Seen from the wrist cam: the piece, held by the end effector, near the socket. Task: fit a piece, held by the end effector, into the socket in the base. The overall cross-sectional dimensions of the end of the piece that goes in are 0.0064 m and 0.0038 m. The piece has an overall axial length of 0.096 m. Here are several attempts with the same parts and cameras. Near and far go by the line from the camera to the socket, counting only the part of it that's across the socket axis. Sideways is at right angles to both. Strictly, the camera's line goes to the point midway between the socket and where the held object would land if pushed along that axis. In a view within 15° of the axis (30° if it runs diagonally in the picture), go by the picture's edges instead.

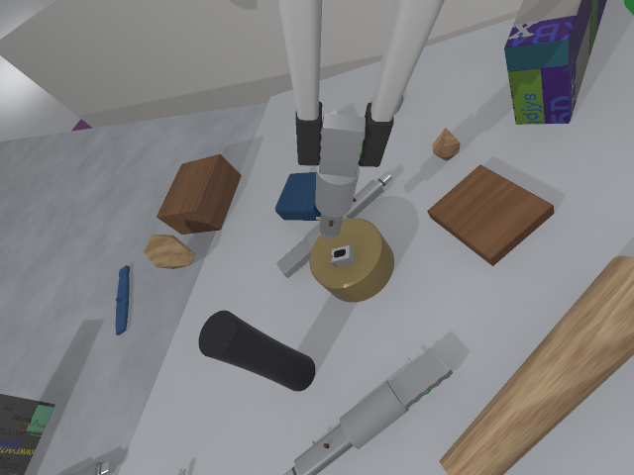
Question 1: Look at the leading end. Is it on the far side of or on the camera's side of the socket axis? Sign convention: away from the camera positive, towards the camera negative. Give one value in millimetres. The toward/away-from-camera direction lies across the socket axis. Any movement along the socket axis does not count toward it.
3.6

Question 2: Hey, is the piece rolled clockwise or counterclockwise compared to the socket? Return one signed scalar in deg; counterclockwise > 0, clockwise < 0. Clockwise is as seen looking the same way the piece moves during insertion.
-7

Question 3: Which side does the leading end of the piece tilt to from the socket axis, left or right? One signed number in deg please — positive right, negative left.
-16

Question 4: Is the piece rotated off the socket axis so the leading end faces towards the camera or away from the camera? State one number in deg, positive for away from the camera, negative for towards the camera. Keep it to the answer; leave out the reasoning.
29
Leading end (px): (329, 235)
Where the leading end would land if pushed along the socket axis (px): (339, 246)

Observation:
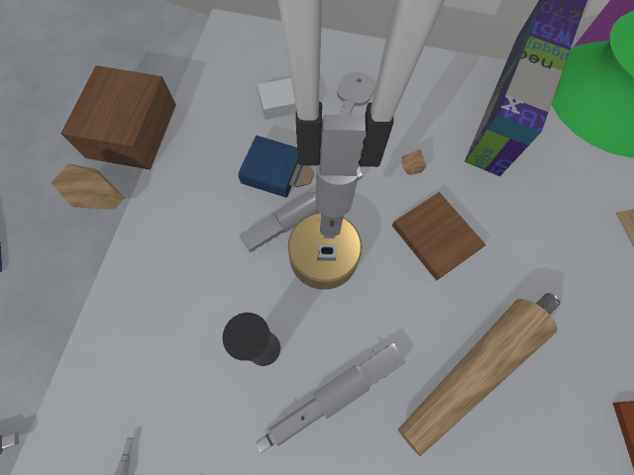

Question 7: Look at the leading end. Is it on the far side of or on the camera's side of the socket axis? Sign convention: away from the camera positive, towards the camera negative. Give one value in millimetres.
0.0

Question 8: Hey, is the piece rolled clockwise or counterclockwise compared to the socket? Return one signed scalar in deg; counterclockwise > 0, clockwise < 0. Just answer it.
0

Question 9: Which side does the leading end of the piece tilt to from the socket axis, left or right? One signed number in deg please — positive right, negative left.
0

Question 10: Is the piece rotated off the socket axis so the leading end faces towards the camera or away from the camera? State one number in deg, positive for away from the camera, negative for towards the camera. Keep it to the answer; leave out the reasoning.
0
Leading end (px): (329, 235)
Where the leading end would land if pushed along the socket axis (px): (327, 250)

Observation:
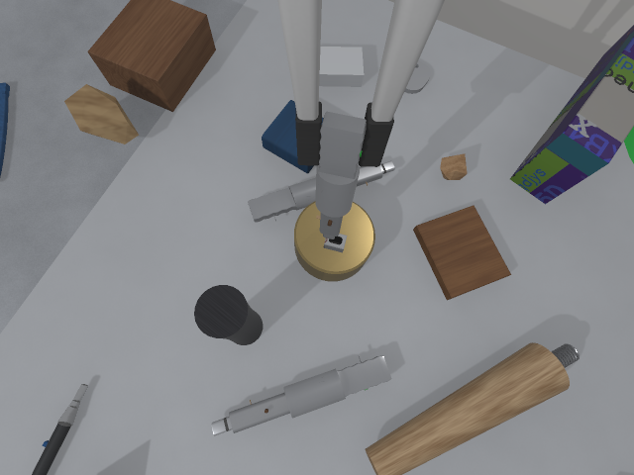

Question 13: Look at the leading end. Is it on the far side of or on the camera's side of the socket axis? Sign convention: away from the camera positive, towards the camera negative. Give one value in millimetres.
0.5

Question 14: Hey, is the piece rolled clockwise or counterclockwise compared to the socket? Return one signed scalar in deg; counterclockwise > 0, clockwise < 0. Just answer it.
1

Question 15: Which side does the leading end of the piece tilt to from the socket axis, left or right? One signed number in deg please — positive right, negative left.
2

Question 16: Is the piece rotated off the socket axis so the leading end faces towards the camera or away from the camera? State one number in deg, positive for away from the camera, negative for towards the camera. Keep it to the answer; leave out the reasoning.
-2
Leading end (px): (329, 235)
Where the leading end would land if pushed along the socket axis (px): (328, 236)

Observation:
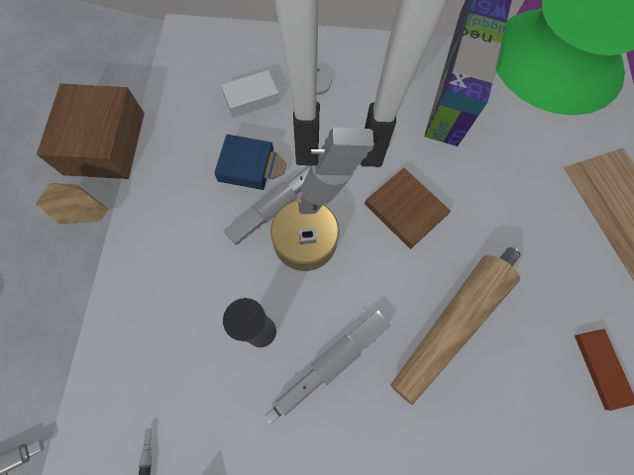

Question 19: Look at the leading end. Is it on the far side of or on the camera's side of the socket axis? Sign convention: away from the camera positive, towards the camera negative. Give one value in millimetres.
-1.0

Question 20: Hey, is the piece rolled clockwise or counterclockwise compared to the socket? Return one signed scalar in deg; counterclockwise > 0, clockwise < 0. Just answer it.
-4

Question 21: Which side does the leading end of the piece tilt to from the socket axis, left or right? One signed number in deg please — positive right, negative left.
-9

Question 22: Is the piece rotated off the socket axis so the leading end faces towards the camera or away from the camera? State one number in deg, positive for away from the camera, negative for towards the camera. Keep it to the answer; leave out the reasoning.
9
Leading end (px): (305, 211)
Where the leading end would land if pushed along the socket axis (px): (305, 235)

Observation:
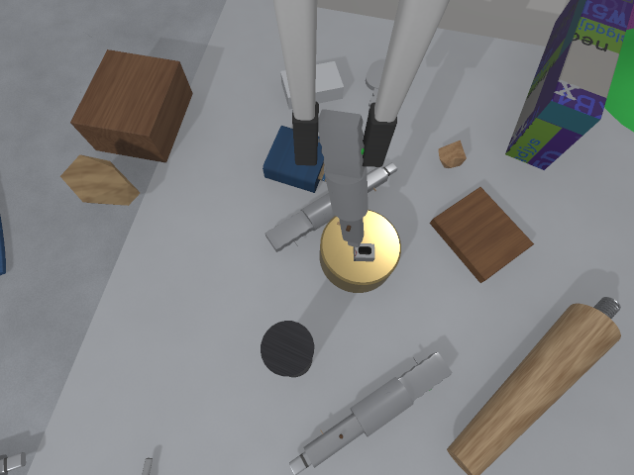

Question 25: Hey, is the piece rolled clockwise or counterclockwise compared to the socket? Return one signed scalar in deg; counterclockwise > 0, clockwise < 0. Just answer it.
-16

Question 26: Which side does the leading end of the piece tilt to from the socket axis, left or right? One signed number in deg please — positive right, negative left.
10

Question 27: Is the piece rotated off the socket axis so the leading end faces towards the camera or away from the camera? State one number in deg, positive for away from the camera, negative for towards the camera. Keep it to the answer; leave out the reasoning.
0
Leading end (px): (354, 243)
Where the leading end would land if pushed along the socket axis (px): (352, 247)

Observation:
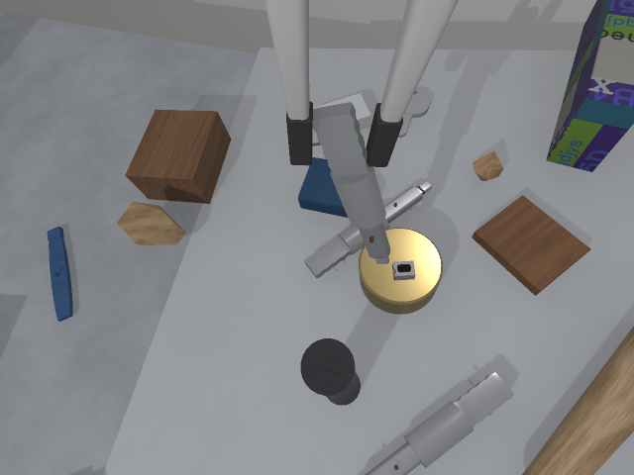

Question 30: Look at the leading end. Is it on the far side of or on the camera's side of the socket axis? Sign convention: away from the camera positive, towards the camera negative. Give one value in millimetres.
-2.7

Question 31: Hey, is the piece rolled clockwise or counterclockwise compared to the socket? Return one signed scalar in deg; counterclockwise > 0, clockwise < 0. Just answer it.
-6

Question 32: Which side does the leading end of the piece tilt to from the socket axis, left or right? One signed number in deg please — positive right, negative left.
11

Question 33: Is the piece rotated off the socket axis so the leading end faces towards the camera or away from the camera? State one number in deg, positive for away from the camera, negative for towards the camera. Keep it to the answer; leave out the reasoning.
-5
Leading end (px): (382, 261)
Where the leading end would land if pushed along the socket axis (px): (382, 270)

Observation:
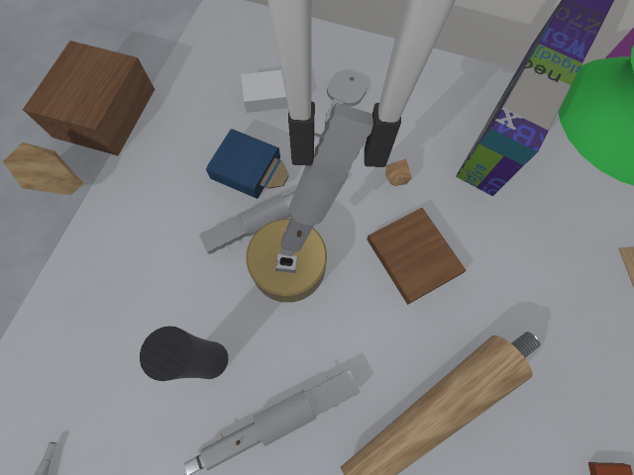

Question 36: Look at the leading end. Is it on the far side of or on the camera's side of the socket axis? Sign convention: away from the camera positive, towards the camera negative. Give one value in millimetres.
0.7

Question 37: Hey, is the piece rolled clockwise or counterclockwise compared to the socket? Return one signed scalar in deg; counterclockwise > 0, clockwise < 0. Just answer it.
0

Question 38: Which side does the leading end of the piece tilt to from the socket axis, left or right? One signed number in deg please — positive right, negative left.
-17

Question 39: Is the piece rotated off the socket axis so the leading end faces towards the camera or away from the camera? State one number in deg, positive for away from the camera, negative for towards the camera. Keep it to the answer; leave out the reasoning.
-6
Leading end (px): (286, 252)
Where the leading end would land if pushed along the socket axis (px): (288, 260)

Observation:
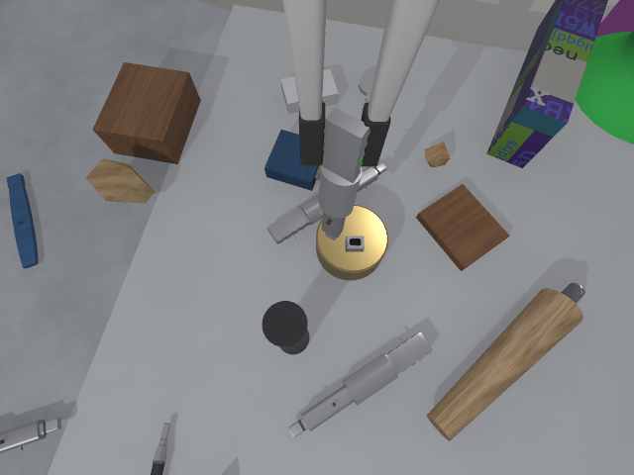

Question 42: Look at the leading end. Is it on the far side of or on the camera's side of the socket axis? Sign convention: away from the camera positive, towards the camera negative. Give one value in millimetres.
-9.5

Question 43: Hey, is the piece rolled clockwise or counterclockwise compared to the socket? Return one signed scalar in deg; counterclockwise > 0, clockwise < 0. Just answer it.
-32

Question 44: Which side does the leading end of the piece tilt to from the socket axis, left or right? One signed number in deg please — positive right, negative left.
-1

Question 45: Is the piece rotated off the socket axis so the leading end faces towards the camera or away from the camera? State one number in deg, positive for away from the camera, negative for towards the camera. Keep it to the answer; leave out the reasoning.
-1
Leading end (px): (331, 235)
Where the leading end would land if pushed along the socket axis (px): (329, 251)
